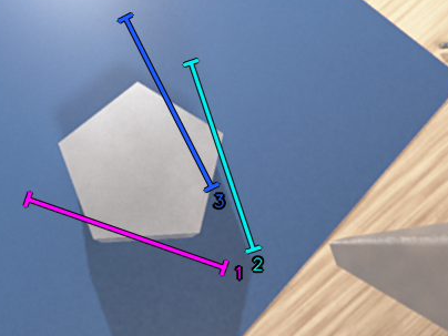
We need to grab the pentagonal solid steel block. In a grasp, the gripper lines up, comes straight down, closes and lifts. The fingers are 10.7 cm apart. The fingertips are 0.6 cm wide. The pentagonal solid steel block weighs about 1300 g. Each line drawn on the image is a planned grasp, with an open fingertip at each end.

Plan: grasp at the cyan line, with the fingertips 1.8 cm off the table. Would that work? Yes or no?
No
